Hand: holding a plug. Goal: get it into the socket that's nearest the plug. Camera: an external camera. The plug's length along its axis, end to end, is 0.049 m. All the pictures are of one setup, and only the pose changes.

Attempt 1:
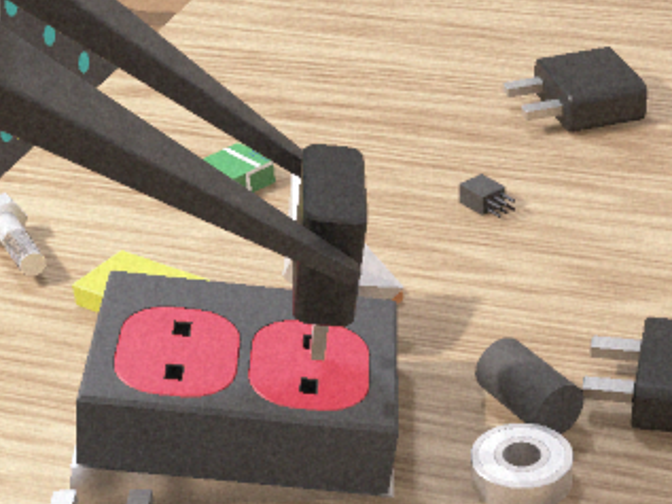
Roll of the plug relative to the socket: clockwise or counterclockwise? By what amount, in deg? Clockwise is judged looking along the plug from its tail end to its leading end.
Counterclockwise, 2°

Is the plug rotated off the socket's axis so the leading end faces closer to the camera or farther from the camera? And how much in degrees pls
Closer, 1°

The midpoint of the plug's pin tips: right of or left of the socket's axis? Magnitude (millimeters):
Right, 1 mm

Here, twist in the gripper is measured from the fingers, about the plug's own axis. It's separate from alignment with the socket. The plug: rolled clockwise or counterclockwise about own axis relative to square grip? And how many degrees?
Clockwise, 8°

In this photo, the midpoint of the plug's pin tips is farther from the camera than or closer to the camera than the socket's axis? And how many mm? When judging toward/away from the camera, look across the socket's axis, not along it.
Closer, 3 mm

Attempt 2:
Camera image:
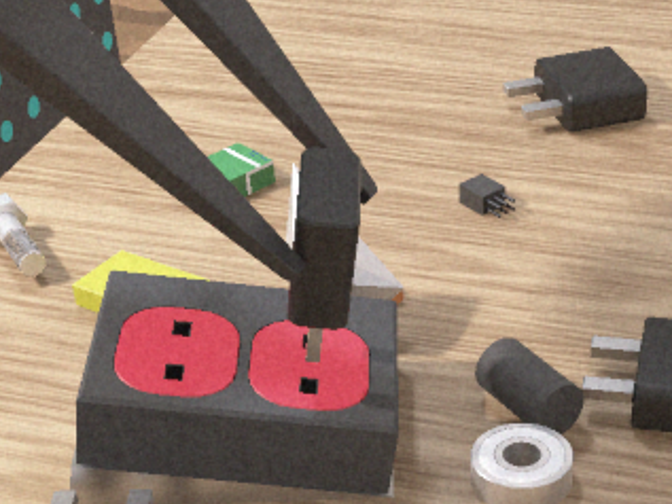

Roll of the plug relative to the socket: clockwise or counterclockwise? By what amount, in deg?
0°

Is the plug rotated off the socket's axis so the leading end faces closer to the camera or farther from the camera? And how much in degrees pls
0°

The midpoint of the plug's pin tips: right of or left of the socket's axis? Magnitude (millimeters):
0 mm

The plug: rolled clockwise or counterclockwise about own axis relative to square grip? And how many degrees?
Counterclockwise, 23°

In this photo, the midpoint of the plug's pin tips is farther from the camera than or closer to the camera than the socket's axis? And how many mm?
0 mm

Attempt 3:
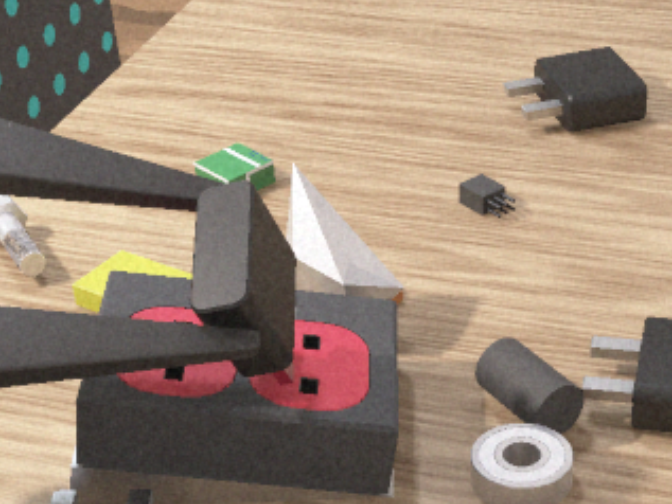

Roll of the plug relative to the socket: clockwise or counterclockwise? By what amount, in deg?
Clockwise, 2°

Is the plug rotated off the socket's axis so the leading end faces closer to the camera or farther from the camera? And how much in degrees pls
Farther, 22°

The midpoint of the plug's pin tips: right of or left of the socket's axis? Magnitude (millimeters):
Left, 7 mm

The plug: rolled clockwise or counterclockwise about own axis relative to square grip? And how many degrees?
Clockwise, 5°

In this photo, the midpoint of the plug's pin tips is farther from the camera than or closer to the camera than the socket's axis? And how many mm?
0 mm

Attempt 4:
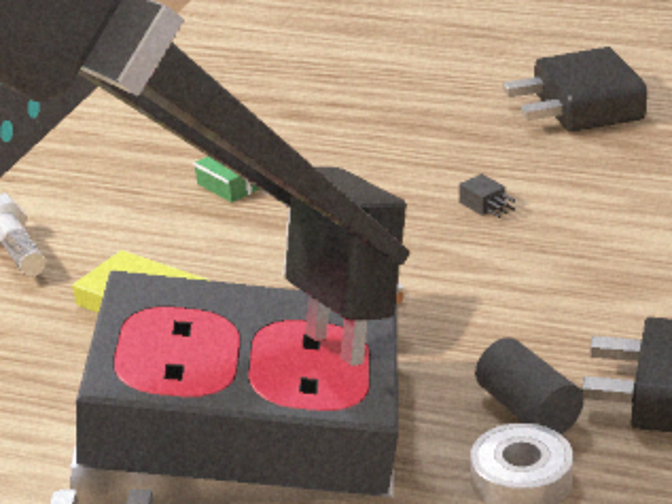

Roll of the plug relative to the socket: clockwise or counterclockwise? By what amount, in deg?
Counterclockwise, 28°

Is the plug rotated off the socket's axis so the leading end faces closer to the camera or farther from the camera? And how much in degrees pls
Closer, 16°

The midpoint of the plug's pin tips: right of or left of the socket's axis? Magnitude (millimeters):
Right, 6 mm

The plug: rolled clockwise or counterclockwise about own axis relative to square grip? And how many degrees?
Clockwise, 4°

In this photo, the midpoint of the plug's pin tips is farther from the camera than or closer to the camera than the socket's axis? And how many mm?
Farther, 1 mm
